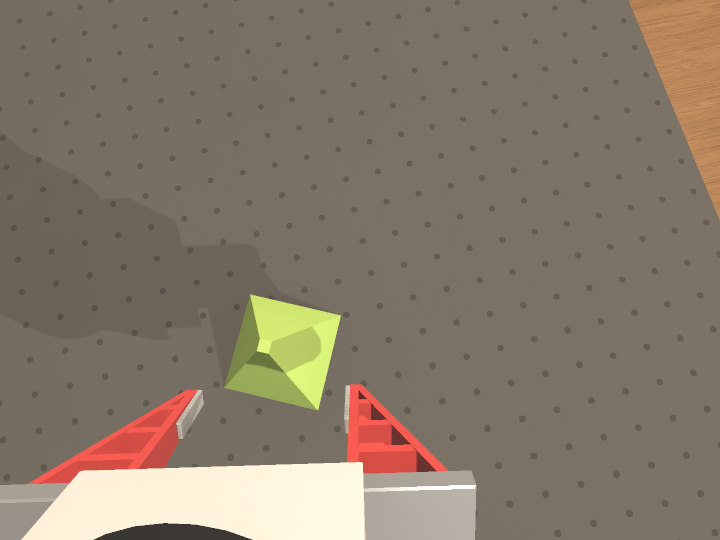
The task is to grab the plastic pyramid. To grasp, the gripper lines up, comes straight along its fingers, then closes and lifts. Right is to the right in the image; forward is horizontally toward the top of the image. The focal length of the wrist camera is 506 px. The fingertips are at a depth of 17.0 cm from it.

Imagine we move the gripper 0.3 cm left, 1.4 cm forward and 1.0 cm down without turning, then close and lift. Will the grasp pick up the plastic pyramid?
Yes

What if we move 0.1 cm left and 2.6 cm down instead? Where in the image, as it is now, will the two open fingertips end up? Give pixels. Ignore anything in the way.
(221, 393) and (345, 389)

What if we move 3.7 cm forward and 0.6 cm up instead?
(204, 285) and (345, 280)

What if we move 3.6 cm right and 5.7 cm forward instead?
(313, 232) and (447, 228)

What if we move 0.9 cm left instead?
(175, 396) and (318, 392)
